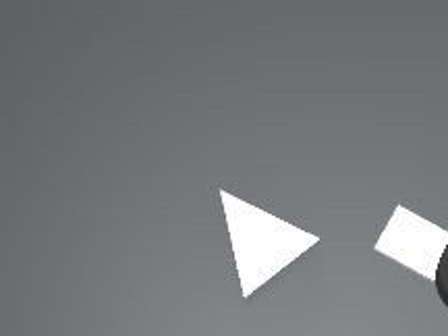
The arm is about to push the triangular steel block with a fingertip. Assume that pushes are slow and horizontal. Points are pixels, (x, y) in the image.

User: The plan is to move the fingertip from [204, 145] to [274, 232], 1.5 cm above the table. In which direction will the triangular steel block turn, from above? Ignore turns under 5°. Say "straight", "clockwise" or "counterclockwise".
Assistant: straight
